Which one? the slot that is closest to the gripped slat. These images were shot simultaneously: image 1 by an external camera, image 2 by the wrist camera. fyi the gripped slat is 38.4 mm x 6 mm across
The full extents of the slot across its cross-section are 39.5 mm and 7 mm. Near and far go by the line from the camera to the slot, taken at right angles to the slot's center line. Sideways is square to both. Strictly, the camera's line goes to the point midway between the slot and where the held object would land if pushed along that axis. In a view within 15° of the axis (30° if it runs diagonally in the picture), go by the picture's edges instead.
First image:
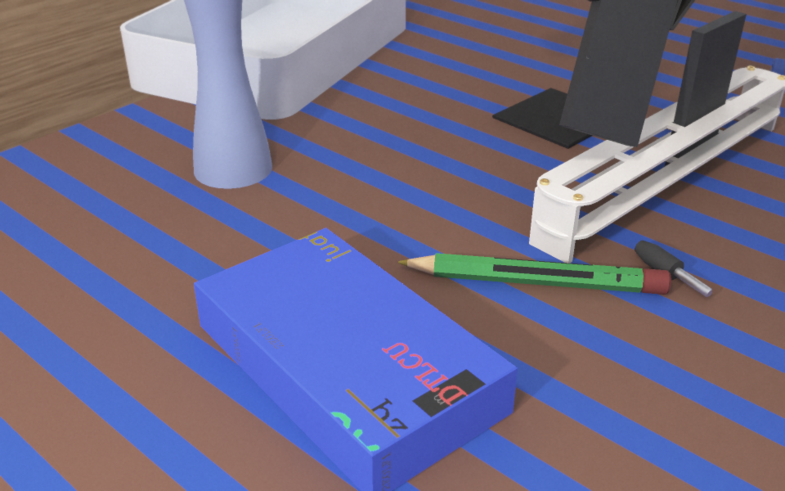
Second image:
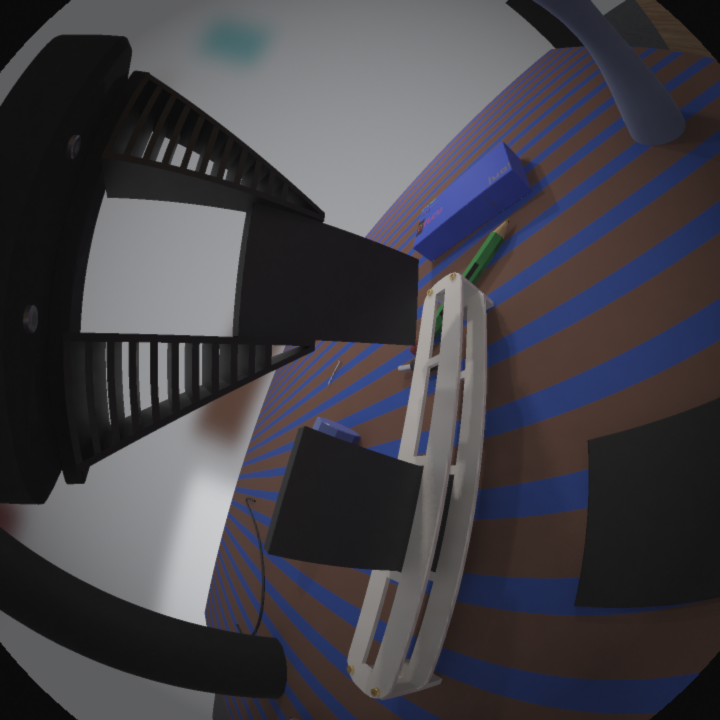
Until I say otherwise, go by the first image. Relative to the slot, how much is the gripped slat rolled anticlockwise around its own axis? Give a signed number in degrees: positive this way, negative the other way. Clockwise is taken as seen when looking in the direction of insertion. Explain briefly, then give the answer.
Across its tip, its midline runs from x=563, y=126 to x=632, y=146
Matched to the slot, that would run from x=576, y=127 to x=620, y=144
So it's rolled about 21° clockwise
Final answer: -21
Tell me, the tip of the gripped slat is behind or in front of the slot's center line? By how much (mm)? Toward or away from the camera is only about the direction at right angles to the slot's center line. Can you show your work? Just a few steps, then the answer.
The first image: tip at x=598, y=136, slot at x=595, y=172
The second image: tip at x=412, y=302, slot at x=437, y=321
Let g be the gap along the axis, d the offset away from the first image's camera, and s the offset to the right in the first image
s ≈ -0.9 mm
In the first image it looks 14.9 mm out along the axis: 0.88 g + 0.47 d = 14.9
In the second image it looks 13.9 mm out along the axis: 0.86 g - 0.49 d + 0.11 s = 13.9
Solving: g = 16.6 mm, d = 0.6 mm
Final answer: 0.6 mm behind
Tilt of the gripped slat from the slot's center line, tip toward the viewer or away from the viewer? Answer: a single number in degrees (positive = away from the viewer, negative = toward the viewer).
-31
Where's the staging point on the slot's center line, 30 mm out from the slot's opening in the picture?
x=605, y=108
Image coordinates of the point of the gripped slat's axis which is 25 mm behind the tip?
x=614, y=78
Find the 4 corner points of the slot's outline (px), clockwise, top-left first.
x=561, y=184, x=615, y=154, x=628, y=159, x=574, y=191
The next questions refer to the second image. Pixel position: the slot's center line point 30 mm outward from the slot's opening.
x=386, y=287
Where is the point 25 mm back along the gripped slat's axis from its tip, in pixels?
x=371, y=292
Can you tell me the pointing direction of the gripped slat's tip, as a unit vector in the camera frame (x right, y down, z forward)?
[0.73, 0.01, 0.68]
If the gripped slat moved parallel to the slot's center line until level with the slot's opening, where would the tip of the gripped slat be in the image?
x=439, y=320
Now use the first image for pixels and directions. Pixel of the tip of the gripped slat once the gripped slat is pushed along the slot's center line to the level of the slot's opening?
x=593, y=171
